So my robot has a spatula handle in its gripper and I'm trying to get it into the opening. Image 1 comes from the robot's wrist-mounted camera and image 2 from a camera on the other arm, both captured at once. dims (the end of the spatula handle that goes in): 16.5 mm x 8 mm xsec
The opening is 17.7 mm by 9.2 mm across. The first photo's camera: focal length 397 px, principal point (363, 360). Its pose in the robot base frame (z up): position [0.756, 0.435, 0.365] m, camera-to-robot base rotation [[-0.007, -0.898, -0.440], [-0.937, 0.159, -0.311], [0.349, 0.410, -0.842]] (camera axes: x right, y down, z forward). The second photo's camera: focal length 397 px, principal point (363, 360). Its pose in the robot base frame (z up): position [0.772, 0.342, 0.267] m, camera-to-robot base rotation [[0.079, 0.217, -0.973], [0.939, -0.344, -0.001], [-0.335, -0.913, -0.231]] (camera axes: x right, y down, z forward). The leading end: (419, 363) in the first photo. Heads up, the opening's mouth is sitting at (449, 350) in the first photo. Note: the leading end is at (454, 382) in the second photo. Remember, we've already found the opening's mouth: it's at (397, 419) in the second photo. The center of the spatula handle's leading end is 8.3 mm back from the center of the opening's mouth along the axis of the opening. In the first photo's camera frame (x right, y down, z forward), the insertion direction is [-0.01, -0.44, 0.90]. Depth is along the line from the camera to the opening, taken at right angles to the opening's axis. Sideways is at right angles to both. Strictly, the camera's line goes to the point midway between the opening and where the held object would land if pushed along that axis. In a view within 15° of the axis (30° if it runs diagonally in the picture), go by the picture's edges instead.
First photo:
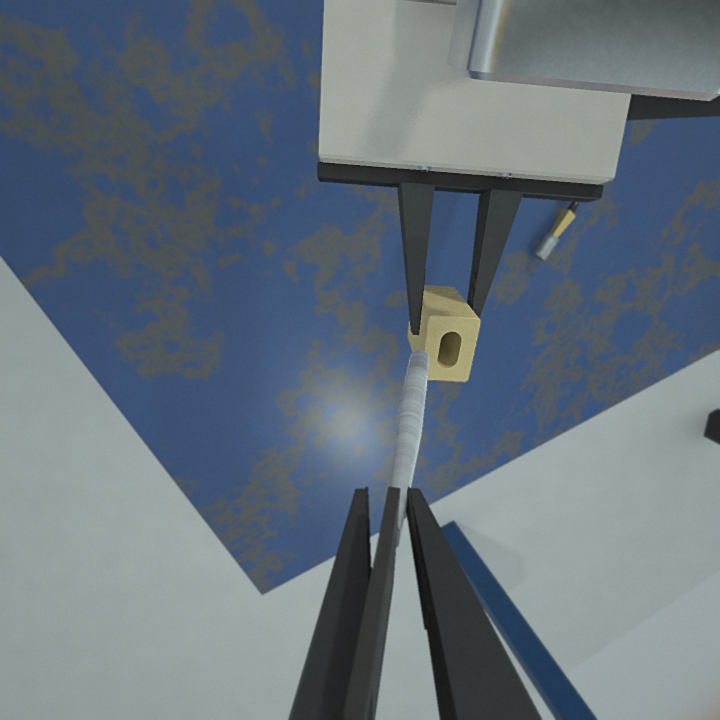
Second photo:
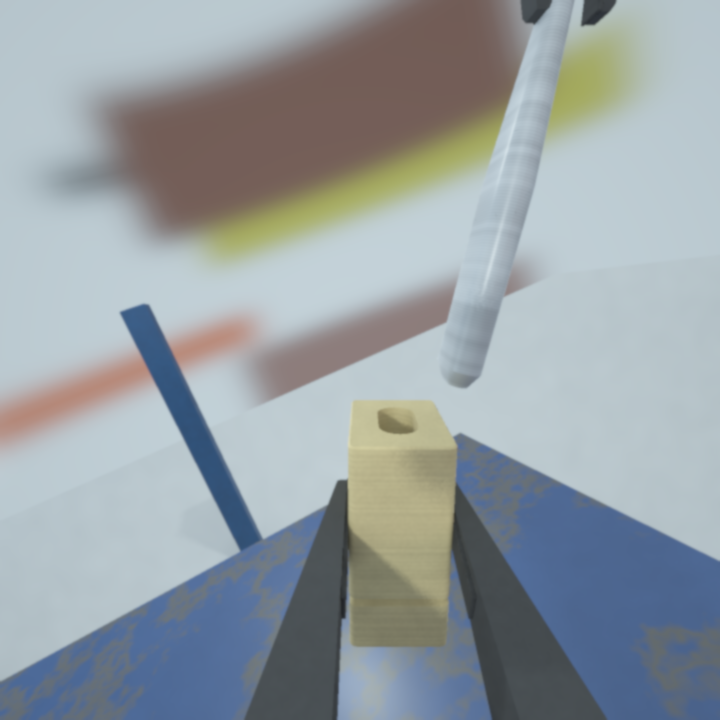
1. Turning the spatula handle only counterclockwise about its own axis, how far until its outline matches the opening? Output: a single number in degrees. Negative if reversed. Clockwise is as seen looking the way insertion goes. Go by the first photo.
-3

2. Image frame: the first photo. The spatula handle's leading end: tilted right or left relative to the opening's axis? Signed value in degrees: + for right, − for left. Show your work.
Leading end at (419, 363)
50 mm back along its center line: (408, 432)
If it were straight, that would be at (442, 435)
The difference has a component of 29.7 px left
At about 3.22 px/mm, that's 29.7 / 3.22 = 9.2 mm
Its rear end leans asin(9.2 / 50) = 11° that way, so its leading end points right
So: 11

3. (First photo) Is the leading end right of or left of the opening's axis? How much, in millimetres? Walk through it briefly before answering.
Leading end at (419, 363), opening at (449, 350)
Gap along the axis ≈ 8.3 mm
Pushed straight in, it lands at (416, 355)
Its miss has a component of 32.1 px left
Scale that way ≈ 2.3 px/mm
Offset = 32.1 / 2.3 = 14.0 mm
So: left, 14.0 mm

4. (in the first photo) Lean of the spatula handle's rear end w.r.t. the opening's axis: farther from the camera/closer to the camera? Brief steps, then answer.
Leading end at (419, 363)
50 mm back along its center line: (408, 432)
If it were straight, that would be at (442, 435)
The difference has a component of 12.5 px closer to the camera
At about 2.63 px/mm, that's 12.5 / 2.63 = 4.8 mm
Its rear end leans asin(4.8 / 50) = 6° that way, so its leading end points farther from the camera
So: closer

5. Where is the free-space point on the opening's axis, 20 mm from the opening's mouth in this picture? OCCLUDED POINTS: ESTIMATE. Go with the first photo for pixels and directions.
(459, 371)

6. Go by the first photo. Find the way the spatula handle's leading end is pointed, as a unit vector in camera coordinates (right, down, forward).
[0.19, -0.42, 0.89]

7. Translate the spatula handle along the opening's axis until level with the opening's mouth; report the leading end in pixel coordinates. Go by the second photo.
(452, 414)

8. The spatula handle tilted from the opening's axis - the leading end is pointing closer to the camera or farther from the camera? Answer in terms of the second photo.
closer

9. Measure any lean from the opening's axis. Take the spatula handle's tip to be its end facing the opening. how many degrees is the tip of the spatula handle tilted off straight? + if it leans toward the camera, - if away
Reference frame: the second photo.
+2°
